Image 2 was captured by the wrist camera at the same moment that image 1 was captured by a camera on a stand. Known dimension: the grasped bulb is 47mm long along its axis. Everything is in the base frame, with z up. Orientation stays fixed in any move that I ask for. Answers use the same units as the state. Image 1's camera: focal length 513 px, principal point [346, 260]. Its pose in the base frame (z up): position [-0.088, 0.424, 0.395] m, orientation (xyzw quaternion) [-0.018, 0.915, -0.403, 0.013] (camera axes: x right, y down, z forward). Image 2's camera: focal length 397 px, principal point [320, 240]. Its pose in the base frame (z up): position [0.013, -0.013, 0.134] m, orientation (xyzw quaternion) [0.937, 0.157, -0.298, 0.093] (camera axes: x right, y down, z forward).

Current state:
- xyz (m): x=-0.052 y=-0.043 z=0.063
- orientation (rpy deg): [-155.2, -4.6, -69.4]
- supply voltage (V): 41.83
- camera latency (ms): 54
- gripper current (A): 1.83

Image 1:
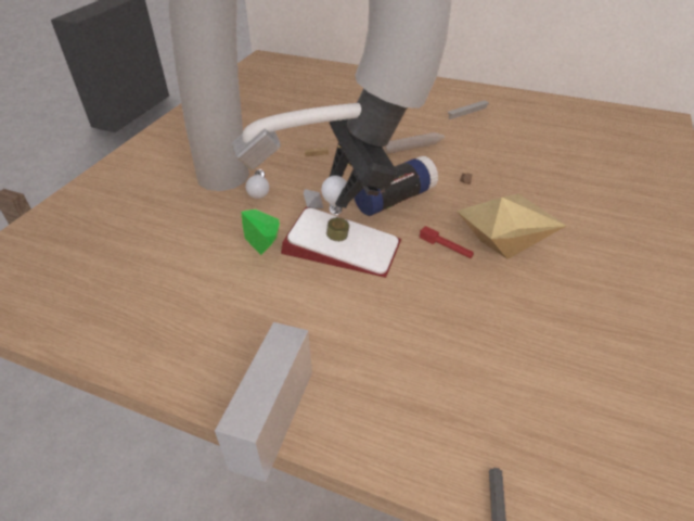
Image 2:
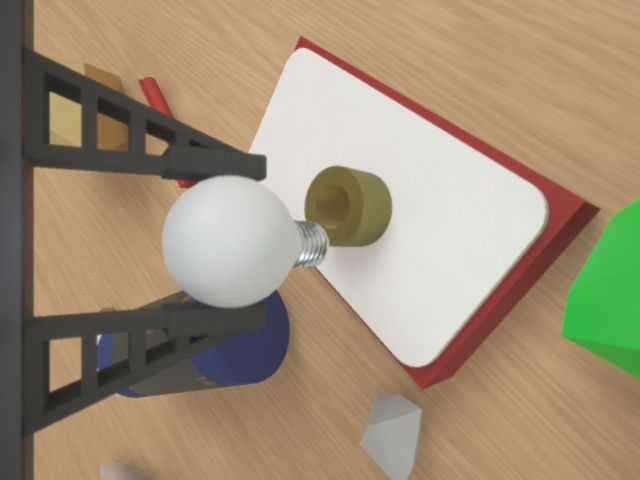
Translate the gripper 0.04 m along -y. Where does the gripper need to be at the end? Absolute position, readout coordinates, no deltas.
x=-0.052 y=-0.083 z=0.063
